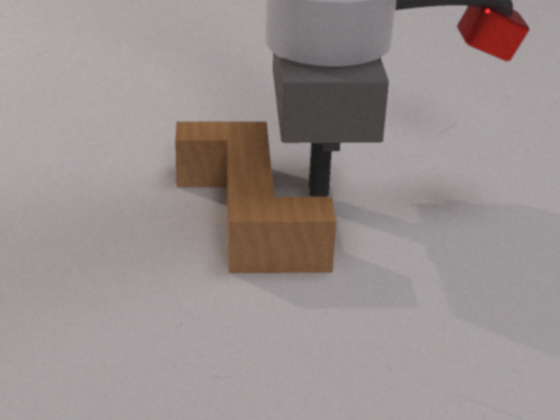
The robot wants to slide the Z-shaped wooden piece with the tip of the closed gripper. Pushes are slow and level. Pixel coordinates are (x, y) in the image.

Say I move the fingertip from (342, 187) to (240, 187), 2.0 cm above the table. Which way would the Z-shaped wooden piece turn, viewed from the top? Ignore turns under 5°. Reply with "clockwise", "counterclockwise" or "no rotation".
no rotation
